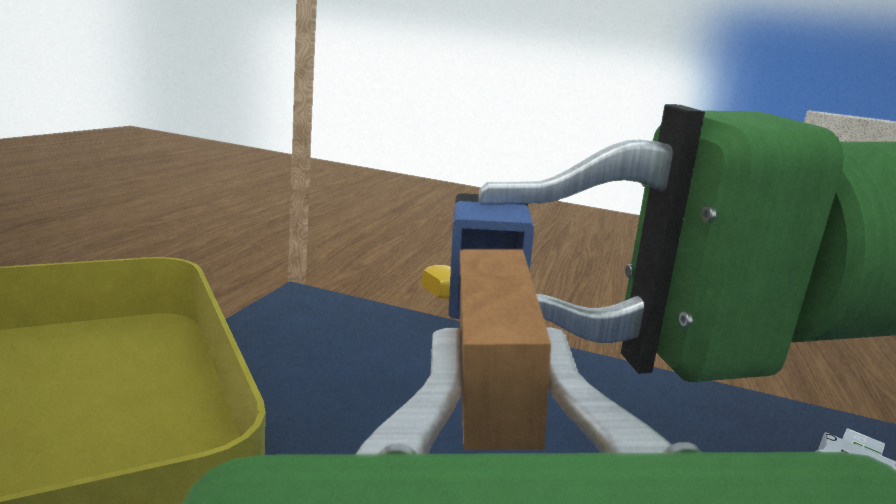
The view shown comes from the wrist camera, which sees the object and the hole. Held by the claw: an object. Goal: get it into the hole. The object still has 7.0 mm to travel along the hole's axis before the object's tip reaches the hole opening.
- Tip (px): [490, 292]
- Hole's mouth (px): [489, 272]
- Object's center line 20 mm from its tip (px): [495, 328]
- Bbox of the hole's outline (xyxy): [457, 228, 524, 314]
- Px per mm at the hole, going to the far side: 3.3
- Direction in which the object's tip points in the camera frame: [0.00, -0.37, 0.93]
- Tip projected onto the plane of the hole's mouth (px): [489, 281]
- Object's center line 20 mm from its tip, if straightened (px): [492, 328]
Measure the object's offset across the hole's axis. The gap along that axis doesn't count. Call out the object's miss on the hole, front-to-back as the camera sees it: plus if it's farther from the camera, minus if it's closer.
+3 mm
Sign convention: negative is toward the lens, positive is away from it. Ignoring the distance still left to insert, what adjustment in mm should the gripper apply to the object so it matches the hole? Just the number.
-3
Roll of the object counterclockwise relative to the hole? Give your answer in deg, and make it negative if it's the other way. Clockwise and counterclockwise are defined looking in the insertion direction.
3
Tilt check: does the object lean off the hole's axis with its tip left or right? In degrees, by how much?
2° left
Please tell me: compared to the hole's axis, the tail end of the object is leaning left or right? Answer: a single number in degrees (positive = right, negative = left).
2
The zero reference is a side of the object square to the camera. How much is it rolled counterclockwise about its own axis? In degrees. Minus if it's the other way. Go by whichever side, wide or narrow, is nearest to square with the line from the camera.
-8
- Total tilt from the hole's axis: 2°
